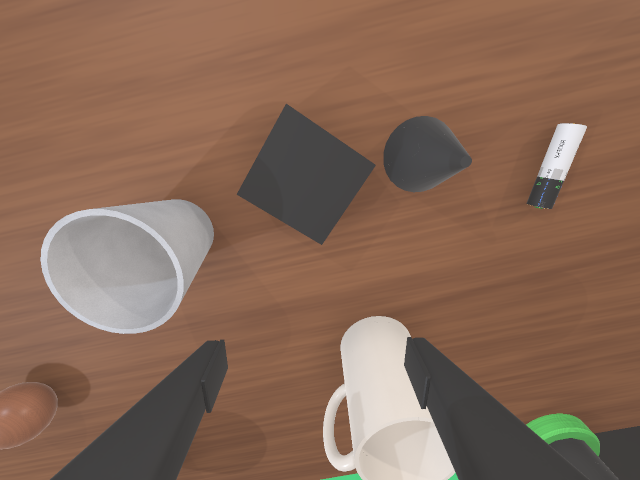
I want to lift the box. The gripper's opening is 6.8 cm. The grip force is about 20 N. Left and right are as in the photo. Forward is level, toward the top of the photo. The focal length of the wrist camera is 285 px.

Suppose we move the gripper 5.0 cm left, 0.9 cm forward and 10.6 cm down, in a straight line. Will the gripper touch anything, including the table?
Yes

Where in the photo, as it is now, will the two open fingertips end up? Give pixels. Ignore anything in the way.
(199, 240) and (294, 239)

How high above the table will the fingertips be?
5.0 cm
